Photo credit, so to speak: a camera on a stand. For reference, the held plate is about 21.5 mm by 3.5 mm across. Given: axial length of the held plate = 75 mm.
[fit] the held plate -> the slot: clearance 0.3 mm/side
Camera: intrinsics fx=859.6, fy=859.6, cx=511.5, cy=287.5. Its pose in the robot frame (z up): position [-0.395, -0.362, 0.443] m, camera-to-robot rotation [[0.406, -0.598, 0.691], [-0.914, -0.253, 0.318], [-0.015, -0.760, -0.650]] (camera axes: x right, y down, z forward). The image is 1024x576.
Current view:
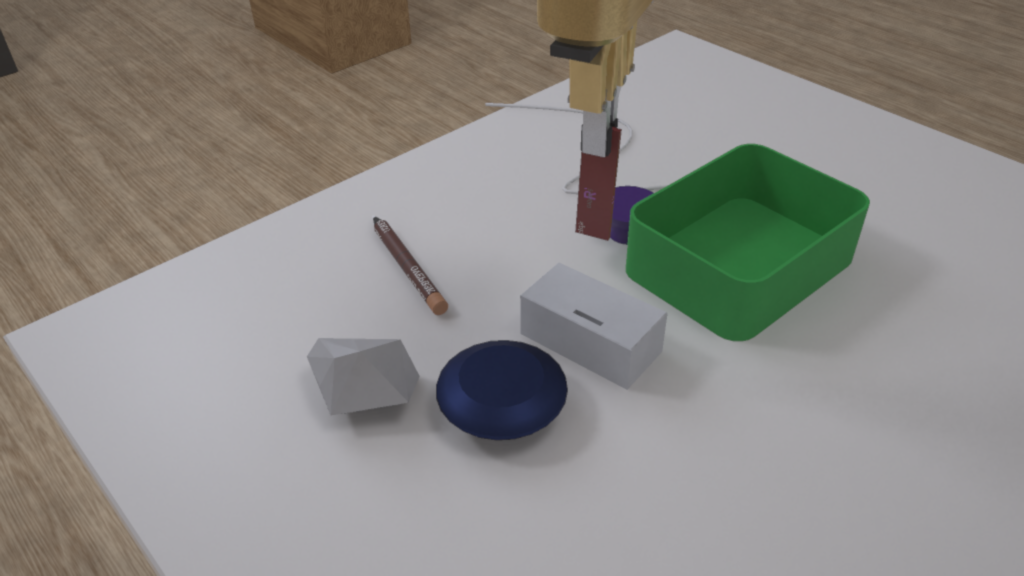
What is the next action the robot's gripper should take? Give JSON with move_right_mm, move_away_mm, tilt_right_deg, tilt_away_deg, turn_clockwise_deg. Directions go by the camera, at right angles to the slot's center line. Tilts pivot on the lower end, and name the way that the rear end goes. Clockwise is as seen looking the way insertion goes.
{"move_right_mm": 0.2, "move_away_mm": -0.1, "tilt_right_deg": -2, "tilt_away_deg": -1, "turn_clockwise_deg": 14}
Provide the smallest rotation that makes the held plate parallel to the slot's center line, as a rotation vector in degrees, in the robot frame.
[-1, -2, 0]
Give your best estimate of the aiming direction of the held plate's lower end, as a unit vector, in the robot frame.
[-0.03, 0.02, -1.00]
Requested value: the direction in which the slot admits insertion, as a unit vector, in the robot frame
[0.00, 0.00, -1.00]
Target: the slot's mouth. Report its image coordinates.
[588, 317]
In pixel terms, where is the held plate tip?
[592, 235]
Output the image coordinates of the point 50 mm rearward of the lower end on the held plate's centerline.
[599, 164]
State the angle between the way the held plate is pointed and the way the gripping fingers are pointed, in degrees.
2°
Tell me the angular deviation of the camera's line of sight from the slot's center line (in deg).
48°
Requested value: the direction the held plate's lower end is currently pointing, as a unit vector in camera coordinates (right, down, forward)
[-0.02, 0.77, 0.63]
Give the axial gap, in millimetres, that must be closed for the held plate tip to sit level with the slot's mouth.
68.3 mm
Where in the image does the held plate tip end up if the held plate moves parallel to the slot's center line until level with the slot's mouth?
[587, 317]
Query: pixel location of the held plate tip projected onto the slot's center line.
[592, 235]
